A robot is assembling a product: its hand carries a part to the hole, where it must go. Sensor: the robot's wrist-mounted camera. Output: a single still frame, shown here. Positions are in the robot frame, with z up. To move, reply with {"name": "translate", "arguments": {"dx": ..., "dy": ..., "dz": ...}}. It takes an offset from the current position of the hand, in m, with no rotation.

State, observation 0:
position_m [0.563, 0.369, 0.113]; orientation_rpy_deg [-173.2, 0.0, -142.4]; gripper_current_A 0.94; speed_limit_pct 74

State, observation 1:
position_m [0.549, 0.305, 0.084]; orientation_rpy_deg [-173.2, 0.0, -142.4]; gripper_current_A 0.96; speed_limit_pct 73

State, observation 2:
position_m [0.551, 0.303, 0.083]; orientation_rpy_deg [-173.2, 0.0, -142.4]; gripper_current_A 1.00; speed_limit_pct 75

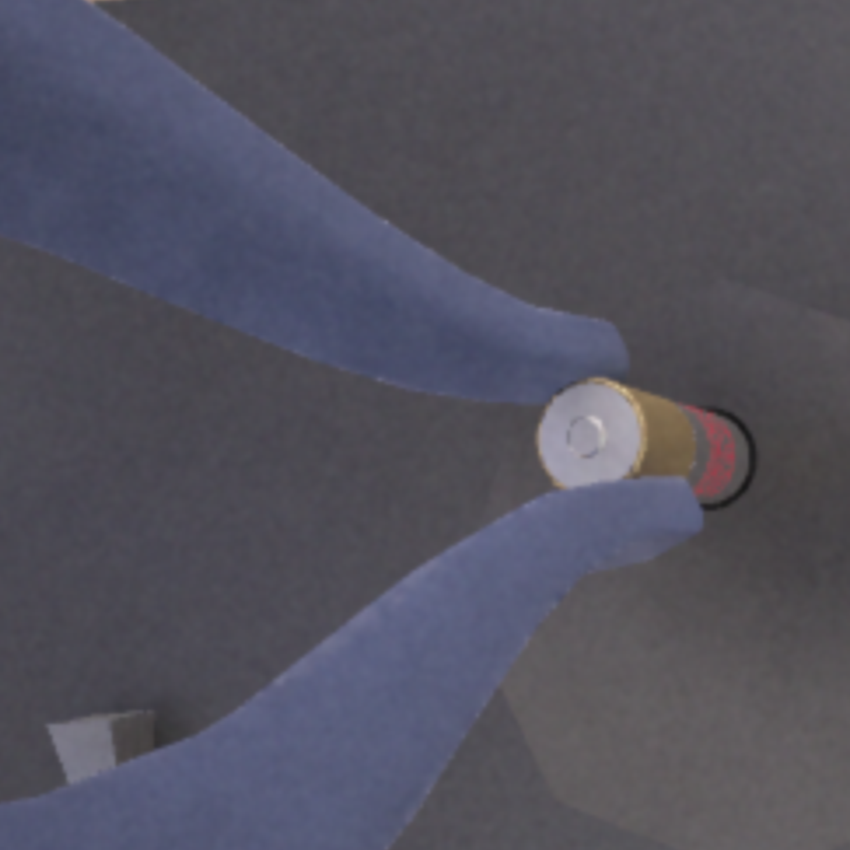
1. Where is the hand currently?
[0.551, 0.303, 0.083]
